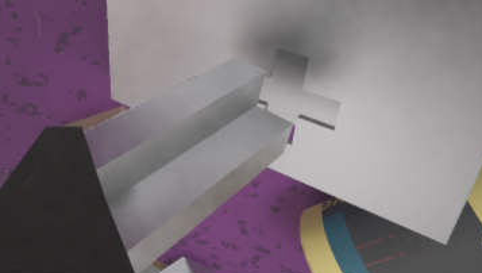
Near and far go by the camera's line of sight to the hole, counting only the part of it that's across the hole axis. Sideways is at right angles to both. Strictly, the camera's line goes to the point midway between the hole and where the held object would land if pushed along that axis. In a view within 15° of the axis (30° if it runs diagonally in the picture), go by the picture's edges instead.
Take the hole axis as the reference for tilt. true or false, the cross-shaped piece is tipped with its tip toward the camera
false
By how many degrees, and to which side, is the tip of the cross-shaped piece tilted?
8° to the right
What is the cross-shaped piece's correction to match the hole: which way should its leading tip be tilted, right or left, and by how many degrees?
Left, 8 degrees
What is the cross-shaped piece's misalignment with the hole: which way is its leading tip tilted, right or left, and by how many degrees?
Right, 8 degrees
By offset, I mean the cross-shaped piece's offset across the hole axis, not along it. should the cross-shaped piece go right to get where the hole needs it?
yes
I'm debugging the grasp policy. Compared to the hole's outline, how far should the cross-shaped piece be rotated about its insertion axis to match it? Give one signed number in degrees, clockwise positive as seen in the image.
-4°
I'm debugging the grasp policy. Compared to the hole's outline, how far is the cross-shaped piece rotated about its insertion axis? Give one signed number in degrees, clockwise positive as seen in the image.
4°
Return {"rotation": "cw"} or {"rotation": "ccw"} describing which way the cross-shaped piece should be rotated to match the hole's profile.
{"rotation": "ccw"}
